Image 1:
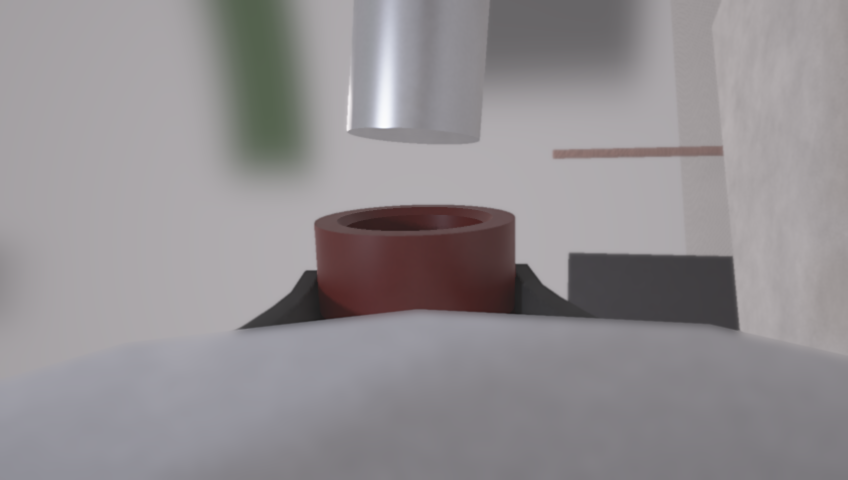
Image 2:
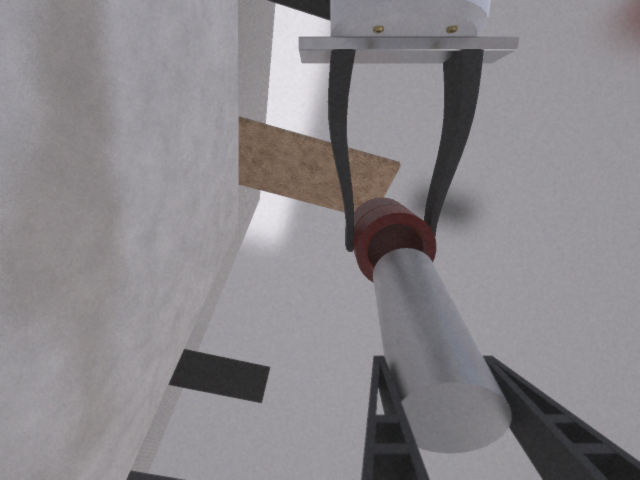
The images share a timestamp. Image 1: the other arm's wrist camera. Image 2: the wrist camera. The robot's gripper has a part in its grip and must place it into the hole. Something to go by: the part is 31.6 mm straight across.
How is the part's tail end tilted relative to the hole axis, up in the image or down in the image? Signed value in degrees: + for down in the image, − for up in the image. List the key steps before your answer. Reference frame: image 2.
Tip at [403, 274]
50 mm back along its center line: [427, 349]
If it were straight, that would be at [443, 337]
The difference has a component of 13.5 px down in the image
At about 2.32 px/mm, that's 13.5 / 2.32 = 5.8 mm
Its tail end leans asin(5.8 / 50) = 7° that way, so its tip points up in the image
Answer: 7
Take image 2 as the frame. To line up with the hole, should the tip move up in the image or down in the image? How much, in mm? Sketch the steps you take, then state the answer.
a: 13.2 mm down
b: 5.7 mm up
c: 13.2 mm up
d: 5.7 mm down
Tip at [403, 274], hole at [396, 251]
Gap along the axis ≈ 18.5 mm
Pushed straight in, it lands at [394, 261]
Its miss has a component of 9.1 px down in the image
Scale that way ≈ 1.59 px/mm
Offset = 9.1 / 1.59 = 5.7 mm
Answer: b
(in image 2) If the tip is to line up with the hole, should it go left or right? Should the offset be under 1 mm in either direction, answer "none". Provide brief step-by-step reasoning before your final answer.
Tip at [403, 274], hole at [396, 251]
Gap along the axis ≈ 18.5 mm
Pushed straight in, it lands at [394, 261]
Its miss has a component of 0.6 px left
Scale that way ≈ 1.71 px/mm
Offset = 0.6 / 1.71 = 0.4 mm
Answer: none
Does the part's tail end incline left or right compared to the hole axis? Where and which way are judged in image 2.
Left
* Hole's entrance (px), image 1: [414, 217]
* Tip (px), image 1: [413, 136]
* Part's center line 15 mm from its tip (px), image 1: [417, 72]
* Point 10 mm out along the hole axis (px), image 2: [400, 258]
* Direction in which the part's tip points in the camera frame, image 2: [0.09, -0.43, 0.90]
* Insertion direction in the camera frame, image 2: [0.00, -0.32, 0.95]
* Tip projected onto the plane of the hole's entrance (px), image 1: [415, 213]
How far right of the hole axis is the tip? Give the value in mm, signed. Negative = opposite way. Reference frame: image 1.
0.3
